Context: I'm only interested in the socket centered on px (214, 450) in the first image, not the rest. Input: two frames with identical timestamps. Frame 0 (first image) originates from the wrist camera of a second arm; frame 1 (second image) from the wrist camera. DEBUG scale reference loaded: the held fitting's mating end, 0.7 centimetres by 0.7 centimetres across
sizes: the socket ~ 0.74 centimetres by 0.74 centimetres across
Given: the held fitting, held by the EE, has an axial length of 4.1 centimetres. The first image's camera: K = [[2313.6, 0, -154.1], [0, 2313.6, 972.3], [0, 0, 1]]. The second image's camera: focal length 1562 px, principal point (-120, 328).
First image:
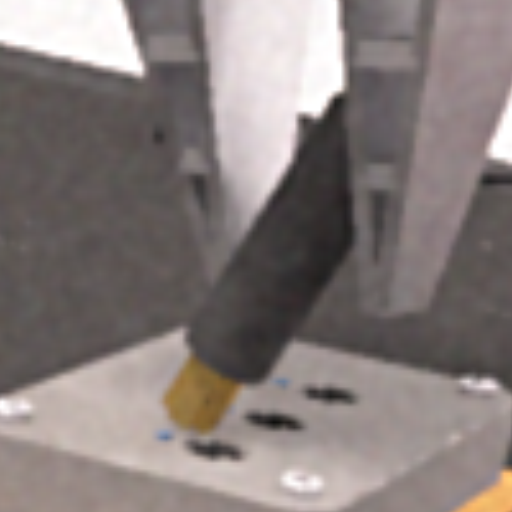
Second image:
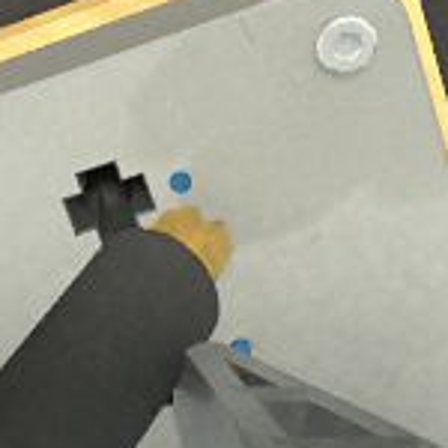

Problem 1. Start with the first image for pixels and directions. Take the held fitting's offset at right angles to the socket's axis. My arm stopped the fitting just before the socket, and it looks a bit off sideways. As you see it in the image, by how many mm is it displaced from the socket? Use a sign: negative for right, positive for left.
+4 mm
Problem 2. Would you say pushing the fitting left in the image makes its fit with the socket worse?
Yes
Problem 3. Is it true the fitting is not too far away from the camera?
No
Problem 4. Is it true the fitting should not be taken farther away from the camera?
Yes
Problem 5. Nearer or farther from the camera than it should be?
farther
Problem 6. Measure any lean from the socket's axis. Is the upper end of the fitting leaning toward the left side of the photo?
No
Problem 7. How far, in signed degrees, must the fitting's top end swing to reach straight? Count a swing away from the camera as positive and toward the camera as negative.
+10°
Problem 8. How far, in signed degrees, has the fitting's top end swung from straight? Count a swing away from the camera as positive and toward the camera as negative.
-10°
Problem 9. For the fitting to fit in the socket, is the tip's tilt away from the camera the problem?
Yes
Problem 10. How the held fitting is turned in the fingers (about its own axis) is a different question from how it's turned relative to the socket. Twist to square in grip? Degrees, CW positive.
+29°
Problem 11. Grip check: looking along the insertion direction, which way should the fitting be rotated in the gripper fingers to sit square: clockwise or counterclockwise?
Clockwise
